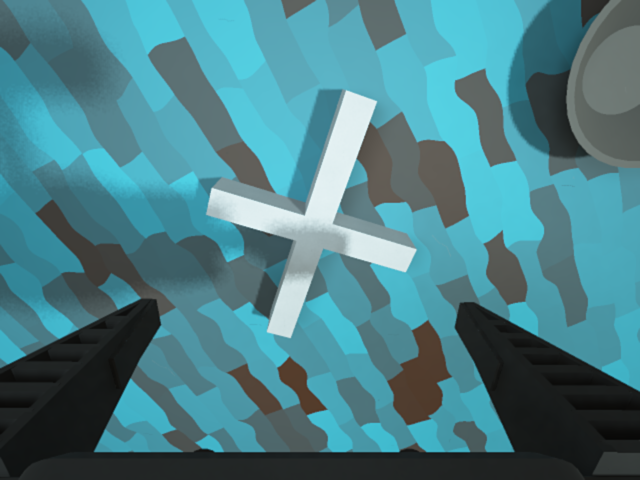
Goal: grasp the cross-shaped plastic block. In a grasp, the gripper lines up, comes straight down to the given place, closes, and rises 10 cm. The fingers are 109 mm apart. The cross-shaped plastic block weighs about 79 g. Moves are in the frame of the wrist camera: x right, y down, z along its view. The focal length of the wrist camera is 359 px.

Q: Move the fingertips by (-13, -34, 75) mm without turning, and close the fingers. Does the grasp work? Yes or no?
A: No

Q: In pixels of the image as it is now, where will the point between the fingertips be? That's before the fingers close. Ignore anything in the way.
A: (291, 227)

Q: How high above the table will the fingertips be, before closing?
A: 13 mm

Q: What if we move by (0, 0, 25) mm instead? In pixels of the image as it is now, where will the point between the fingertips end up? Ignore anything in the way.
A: (311, 301)

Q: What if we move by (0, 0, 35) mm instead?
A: (311, 298)

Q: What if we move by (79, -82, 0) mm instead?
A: (525, 88)

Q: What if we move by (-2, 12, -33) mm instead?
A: (298, 382)

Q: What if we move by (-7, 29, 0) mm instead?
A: (291, 391)

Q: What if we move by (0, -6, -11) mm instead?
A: (308, 301)

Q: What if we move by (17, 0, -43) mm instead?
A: (372, 349)
